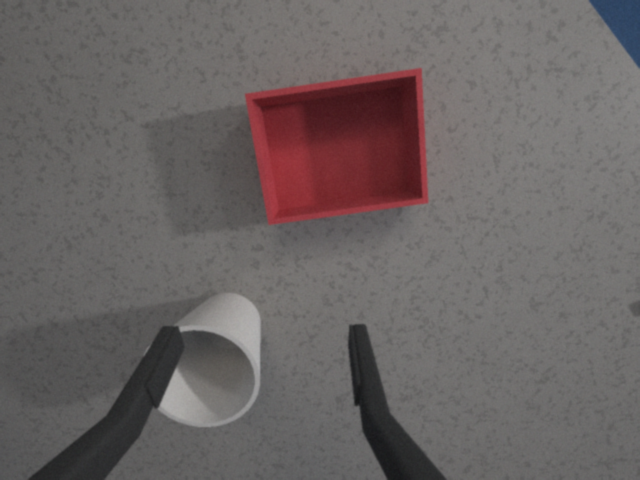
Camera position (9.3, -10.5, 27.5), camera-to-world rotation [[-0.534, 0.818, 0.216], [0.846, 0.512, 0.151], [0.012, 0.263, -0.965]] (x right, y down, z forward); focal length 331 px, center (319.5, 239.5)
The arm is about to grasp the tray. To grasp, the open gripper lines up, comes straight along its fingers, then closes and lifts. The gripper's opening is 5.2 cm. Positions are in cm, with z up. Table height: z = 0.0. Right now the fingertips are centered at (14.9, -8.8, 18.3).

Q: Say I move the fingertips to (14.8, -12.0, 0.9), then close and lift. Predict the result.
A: A finger hits the tray on the way in.

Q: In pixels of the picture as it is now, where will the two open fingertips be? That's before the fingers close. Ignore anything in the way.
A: (231, 198) and (295, 198)

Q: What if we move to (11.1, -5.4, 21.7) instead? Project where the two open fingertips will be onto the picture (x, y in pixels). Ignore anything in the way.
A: (351, 361) and (602, 359)

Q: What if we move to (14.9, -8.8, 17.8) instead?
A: (188, 328) and (347, 326)
